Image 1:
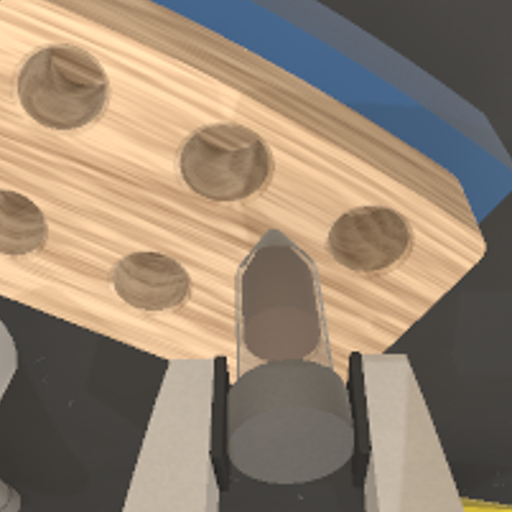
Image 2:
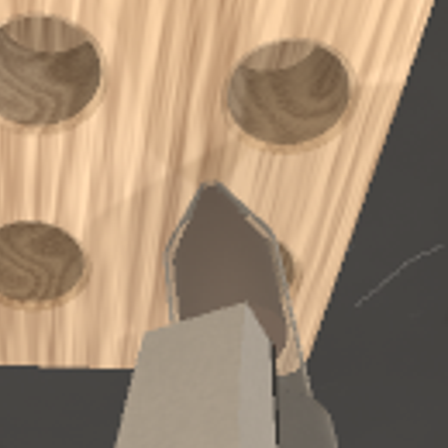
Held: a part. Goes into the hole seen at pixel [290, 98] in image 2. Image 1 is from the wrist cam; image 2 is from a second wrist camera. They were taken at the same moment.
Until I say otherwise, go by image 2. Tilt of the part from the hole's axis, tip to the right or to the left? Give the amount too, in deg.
1° left
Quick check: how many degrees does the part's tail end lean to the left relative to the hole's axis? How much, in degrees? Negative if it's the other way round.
-1
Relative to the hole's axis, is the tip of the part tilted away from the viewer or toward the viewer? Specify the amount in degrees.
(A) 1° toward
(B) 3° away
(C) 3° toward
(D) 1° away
C
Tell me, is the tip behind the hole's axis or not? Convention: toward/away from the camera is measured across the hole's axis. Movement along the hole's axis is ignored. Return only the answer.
yes
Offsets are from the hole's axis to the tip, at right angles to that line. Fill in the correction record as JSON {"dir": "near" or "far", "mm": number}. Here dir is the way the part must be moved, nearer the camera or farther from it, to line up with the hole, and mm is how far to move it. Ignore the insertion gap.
{"dir": "near", "mm": 12.3}
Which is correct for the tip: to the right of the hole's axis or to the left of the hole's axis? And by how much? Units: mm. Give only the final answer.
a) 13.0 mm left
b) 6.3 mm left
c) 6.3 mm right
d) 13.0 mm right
a
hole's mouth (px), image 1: [223, 167]
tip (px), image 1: [273, 236]
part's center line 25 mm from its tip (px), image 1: [280, 320]
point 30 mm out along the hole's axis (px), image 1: [211, 265]
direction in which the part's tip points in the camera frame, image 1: [-0.08, -0.76, 0.64]
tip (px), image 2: [211, 190]
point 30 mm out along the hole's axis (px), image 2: [327, 239]
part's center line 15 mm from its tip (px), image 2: [222, 262]
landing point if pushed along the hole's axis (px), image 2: [210, 185]
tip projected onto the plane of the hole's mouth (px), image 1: [273, 233]
